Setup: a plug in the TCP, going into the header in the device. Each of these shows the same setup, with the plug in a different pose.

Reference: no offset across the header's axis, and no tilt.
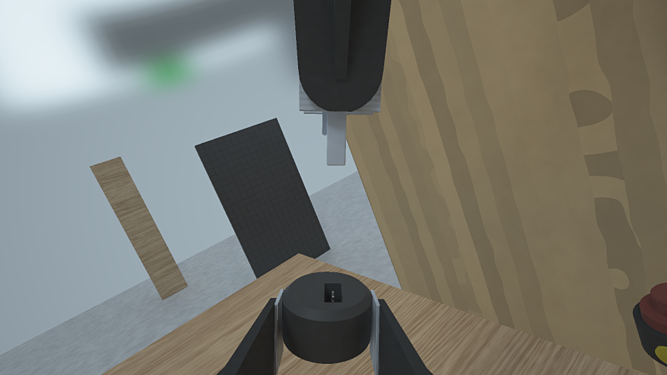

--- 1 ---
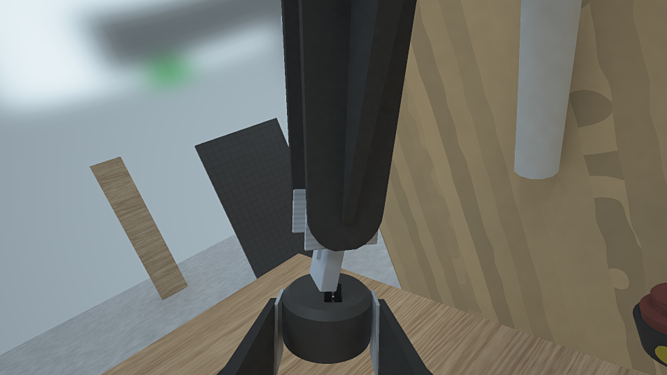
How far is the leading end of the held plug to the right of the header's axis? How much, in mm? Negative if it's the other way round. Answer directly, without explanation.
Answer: -3.6

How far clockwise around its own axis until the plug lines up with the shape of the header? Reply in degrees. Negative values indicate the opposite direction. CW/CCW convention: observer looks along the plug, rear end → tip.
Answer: 20

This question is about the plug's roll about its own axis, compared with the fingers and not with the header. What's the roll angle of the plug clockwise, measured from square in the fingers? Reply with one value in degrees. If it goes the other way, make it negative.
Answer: 0

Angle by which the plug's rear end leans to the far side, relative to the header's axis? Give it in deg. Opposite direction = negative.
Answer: -1

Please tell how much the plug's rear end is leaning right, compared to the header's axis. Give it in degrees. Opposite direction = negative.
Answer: 10

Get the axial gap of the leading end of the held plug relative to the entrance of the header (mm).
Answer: 5.2 mm

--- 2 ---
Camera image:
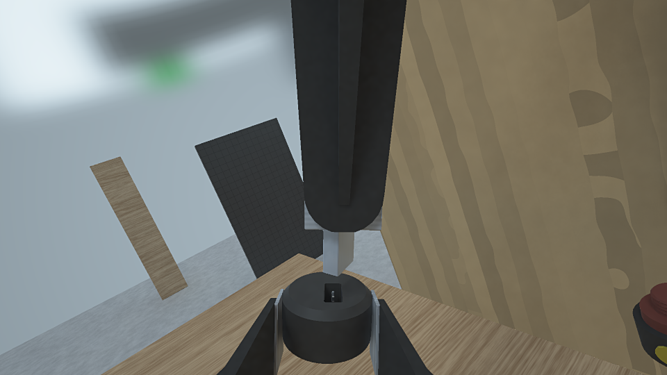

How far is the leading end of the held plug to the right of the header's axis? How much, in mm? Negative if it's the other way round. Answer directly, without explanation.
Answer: 1.6

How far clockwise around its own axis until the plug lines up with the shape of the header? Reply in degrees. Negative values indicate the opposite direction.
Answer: -28

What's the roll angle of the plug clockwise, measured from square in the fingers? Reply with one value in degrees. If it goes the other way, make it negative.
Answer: 28

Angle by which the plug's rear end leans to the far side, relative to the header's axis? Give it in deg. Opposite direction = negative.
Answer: -5

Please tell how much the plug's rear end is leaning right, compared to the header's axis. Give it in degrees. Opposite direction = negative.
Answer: 0

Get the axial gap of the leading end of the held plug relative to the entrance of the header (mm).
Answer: 9.1 mm

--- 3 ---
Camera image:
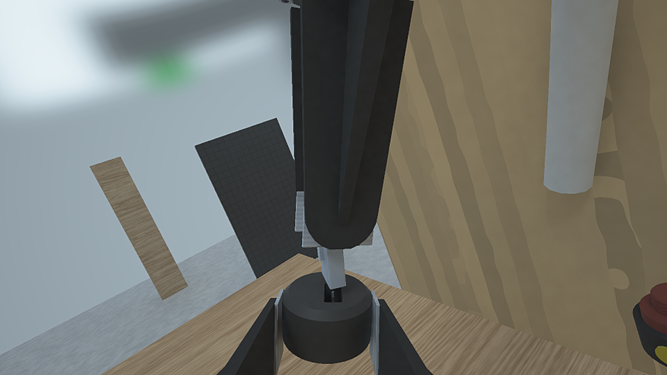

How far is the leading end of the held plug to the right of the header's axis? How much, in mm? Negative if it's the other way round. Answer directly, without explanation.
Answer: 0.1

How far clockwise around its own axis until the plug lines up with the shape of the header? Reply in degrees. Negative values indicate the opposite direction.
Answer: 15

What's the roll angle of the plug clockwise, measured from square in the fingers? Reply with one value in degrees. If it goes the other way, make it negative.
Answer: 0

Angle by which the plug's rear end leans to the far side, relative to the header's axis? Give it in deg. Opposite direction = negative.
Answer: -3

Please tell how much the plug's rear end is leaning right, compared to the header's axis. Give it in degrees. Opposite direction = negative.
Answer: -6

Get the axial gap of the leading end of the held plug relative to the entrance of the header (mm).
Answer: 2.7 mm

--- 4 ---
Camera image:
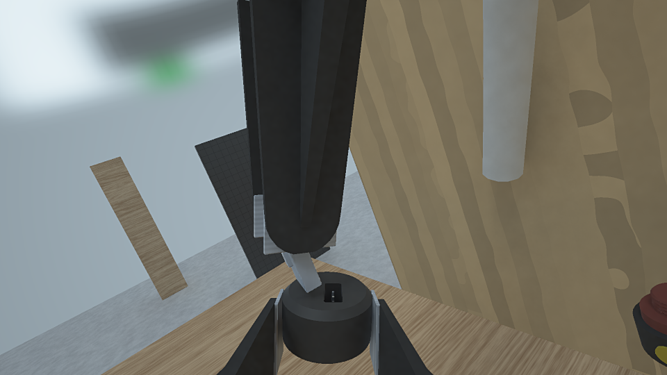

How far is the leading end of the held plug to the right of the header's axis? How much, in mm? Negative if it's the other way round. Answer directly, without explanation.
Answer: -8.1

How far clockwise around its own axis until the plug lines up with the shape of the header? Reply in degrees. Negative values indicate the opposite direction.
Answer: 24

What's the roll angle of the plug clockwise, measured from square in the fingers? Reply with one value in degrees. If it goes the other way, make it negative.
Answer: -1

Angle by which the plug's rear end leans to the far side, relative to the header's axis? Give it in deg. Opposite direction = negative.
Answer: -6

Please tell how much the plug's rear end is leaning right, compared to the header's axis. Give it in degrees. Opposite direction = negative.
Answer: -20

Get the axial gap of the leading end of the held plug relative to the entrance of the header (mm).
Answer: 3.4 mm

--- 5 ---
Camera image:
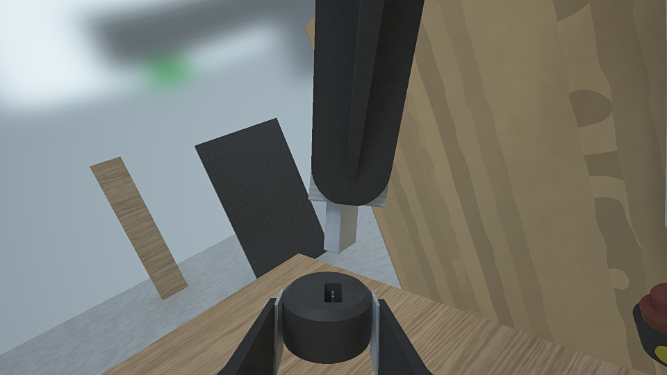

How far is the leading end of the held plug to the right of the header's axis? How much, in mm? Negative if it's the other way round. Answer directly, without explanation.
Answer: 2.0

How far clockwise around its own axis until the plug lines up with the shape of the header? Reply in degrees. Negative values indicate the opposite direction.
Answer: -31

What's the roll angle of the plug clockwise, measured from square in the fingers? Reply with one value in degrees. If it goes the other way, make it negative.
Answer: 31

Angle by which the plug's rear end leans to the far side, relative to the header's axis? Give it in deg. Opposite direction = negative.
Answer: -1

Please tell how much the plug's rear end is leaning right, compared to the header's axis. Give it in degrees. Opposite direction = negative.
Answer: 2

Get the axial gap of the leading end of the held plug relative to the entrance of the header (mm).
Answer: 16.4 mm

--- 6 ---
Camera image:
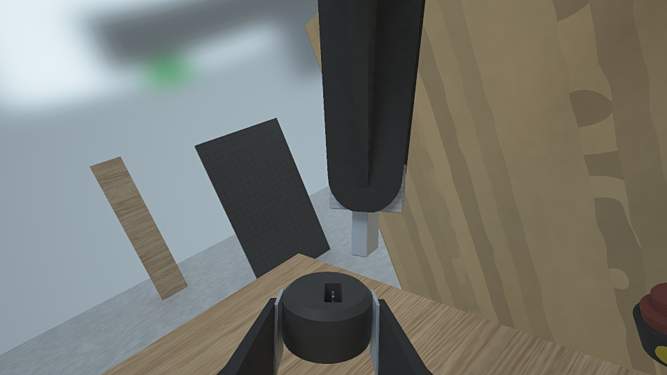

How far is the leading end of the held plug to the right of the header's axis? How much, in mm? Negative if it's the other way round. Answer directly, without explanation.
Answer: 10.3

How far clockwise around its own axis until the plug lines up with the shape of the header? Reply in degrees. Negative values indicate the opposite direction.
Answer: -27

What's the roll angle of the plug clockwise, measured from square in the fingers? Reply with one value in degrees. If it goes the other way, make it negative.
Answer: 10

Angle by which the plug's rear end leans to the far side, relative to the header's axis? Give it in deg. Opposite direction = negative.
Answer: 5

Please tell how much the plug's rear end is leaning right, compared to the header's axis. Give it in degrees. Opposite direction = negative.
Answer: 0

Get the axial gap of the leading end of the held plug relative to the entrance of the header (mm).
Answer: 13.1 mm
